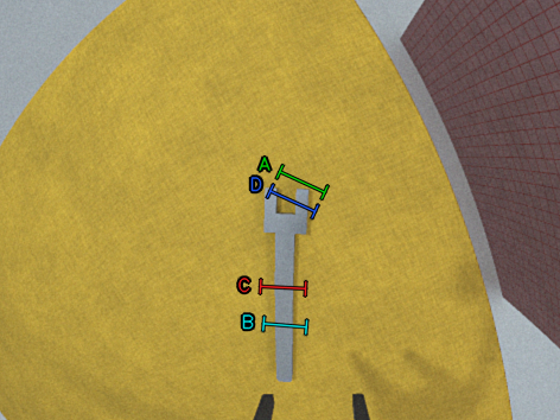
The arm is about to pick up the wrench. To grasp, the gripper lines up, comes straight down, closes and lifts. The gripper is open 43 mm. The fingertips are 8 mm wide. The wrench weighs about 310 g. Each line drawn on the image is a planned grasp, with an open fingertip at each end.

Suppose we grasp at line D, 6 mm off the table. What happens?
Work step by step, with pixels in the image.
Open fingertips: (270, 191) and (315, 211)
Way in: a finger hits the wrench at (268, 194).
Answer: A finger hits the wrench on the way in.
